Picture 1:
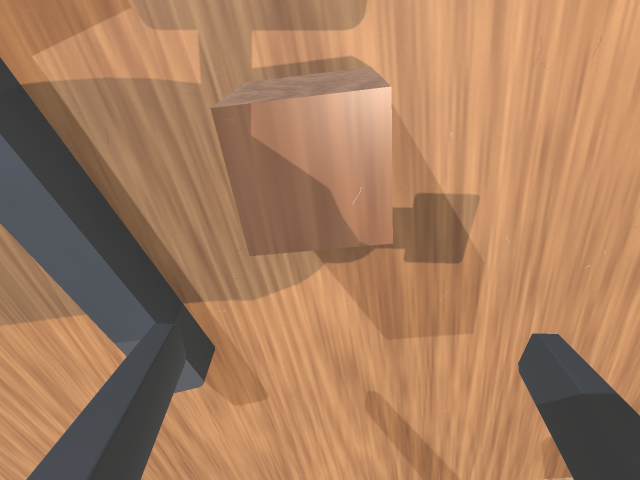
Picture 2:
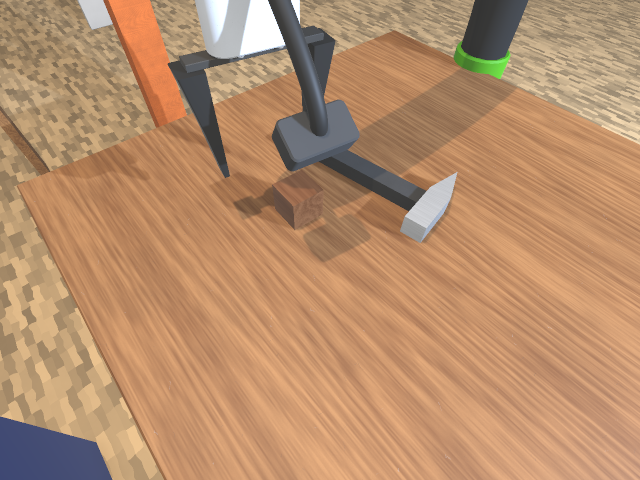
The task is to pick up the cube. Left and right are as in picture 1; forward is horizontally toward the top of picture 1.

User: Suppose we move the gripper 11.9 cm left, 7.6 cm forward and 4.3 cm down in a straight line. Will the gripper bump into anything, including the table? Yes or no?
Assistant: Yes
